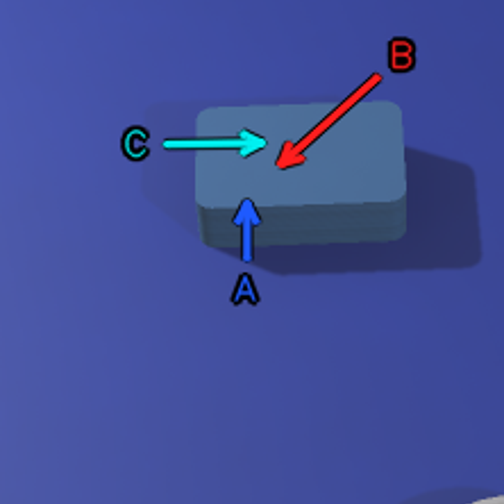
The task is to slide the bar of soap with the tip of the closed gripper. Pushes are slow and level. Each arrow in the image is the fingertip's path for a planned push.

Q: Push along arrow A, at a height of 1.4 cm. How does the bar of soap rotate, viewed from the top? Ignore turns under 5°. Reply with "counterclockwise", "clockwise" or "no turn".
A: clockwise
